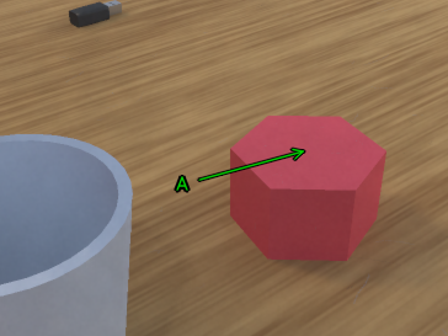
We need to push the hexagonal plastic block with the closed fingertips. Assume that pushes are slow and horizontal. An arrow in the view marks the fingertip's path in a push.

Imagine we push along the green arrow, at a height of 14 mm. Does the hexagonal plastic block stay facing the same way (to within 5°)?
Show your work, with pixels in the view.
The push goes from (199, 179) to (303, 151).
In the view, it goes mostly right.
The center of mass is at (305, 184). Projected to the push's height, it's at (305, 191).
The push's line passes above the center of mass.
Pushing right, above the center of mass, turns it clockwise.
Answer: No
